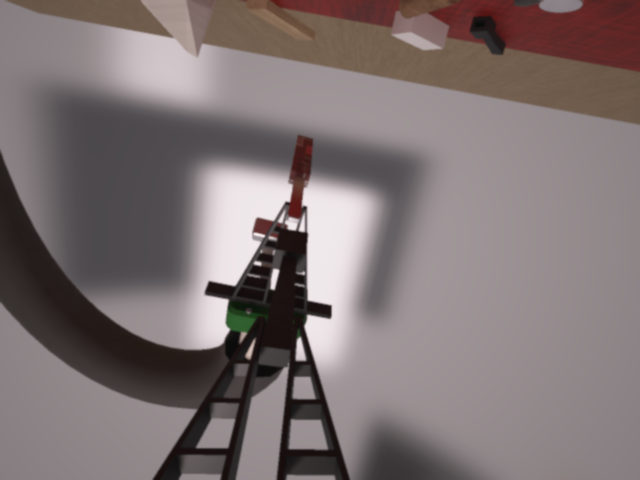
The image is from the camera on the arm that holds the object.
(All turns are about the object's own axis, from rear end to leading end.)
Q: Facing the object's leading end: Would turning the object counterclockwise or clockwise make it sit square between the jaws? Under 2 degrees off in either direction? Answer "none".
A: Clockwise
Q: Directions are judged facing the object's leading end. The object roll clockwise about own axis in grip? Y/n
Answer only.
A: No
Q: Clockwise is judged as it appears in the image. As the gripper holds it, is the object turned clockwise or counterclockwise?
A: Clockwise
